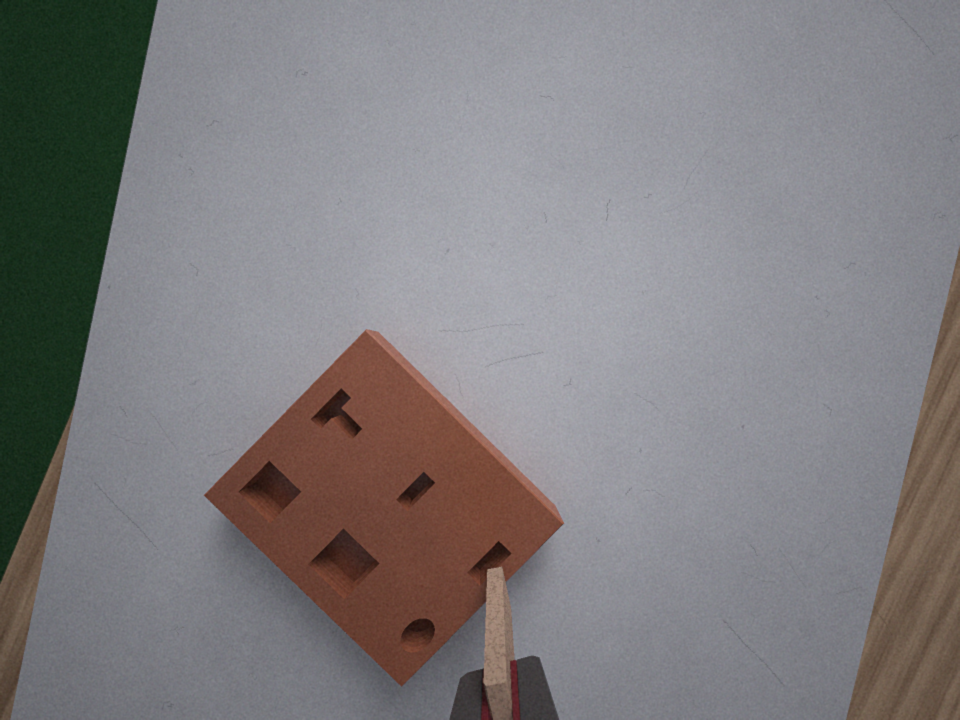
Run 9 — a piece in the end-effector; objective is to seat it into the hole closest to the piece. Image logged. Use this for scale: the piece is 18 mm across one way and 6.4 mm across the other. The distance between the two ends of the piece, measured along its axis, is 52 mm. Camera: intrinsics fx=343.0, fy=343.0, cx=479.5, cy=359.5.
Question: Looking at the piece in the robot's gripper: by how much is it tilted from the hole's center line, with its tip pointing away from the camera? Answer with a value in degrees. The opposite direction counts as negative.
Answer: 1
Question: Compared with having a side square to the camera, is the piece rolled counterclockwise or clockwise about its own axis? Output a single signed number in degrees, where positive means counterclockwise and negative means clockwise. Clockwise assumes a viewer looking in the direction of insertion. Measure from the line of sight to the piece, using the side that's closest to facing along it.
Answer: 11
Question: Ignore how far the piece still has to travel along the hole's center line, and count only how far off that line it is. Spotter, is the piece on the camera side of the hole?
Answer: No
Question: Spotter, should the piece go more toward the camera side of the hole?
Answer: Yes
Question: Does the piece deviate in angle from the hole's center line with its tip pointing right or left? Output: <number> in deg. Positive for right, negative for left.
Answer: 2
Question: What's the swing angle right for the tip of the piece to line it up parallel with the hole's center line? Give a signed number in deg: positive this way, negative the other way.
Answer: -2
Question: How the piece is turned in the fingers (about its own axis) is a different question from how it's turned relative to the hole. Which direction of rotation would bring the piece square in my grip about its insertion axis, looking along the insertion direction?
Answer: Counterclockwise
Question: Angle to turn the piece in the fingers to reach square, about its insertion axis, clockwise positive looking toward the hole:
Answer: -5°
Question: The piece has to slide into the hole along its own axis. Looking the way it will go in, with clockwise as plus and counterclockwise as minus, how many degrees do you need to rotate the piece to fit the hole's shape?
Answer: +57°
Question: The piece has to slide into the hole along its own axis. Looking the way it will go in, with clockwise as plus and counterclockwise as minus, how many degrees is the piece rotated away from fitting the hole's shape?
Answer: -57°
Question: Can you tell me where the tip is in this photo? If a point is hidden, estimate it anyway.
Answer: (499, 587)
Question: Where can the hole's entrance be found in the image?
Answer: (489, 563)
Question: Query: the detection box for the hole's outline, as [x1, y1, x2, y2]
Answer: [466, 540, 511, 585]
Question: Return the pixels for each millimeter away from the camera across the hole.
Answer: 2.3
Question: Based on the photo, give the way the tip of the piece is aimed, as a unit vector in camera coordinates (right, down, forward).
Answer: [0.04, 0.00, 1.00]
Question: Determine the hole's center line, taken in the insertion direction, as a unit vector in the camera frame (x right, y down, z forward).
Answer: [0.00, -0.01, 1.00]
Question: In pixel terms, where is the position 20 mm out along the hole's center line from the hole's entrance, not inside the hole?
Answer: (490, 596)
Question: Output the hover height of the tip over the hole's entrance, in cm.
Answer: 0.04
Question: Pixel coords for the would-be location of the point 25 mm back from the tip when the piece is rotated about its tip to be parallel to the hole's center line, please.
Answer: (503, 635)
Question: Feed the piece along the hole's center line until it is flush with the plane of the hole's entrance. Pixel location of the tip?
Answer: (499, 587)
